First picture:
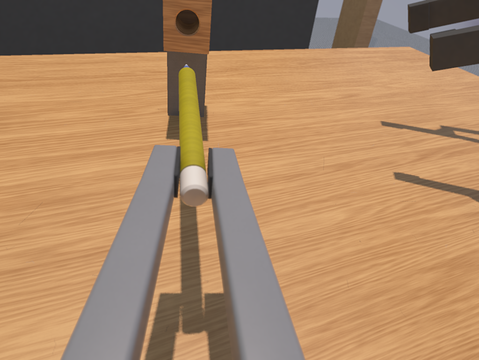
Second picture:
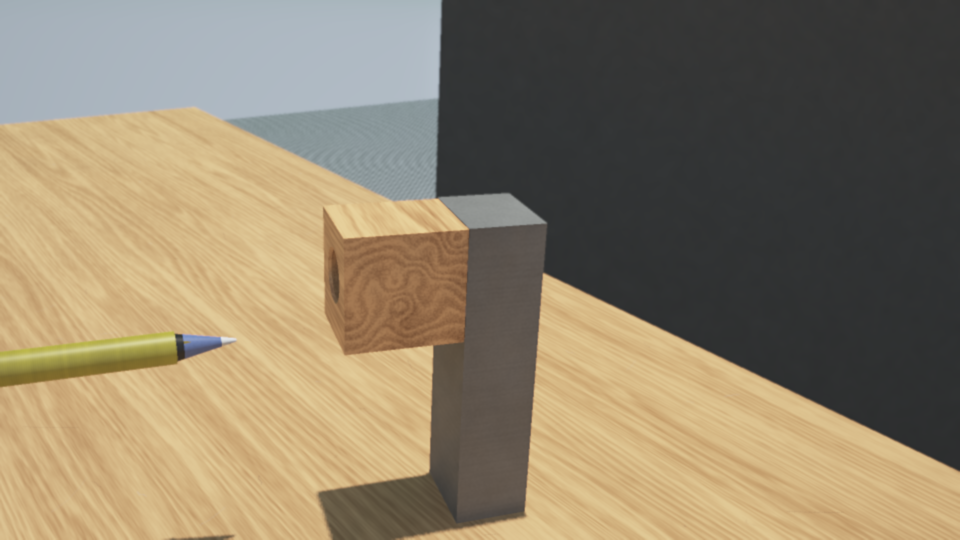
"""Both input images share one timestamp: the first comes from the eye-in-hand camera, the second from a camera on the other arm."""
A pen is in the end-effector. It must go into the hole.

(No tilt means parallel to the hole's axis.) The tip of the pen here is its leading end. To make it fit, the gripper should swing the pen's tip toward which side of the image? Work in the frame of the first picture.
Right
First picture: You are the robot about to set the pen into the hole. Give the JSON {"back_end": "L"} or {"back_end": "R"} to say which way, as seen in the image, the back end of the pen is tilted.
{"back_end": "R"}
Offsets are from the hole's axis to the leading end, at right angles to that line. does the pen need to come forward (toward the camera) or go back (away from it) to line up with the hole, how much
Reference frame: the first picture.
forward, 18.1 mm
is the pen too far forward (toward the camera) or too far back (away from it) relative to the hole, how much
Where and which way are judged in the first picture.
too far back, 18.1 mm
